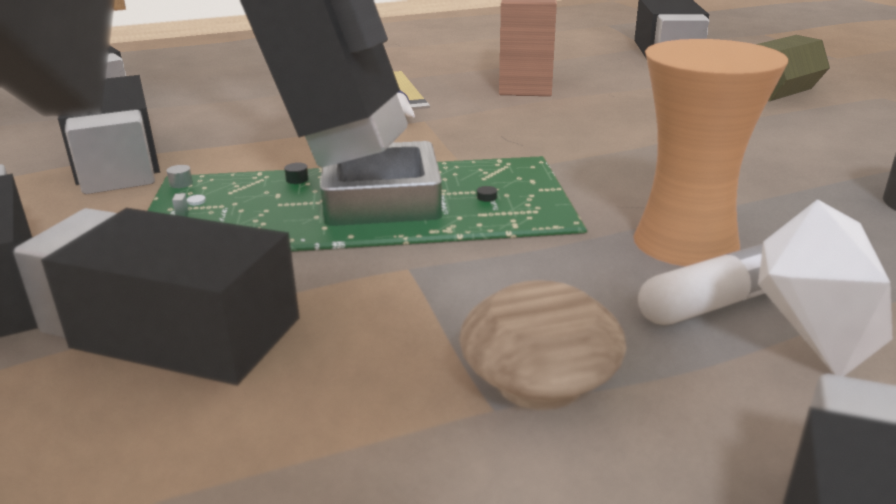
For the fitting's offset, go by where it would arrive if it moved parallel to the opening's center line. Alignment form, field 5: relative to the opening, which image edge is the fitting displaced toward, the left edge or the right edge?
Left edge
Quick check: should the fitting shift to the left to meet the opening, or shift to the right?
It should shift to the right.
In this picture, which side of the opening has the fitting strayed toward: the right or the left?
It has strayed toward the left.
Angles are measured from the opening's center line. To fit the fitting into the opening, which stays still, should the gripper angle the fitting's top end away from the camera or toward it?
Angle the top end 8.0 degrees toward the camera.
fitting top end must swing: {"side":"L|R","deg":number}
{"side":"R","deg":17.6}
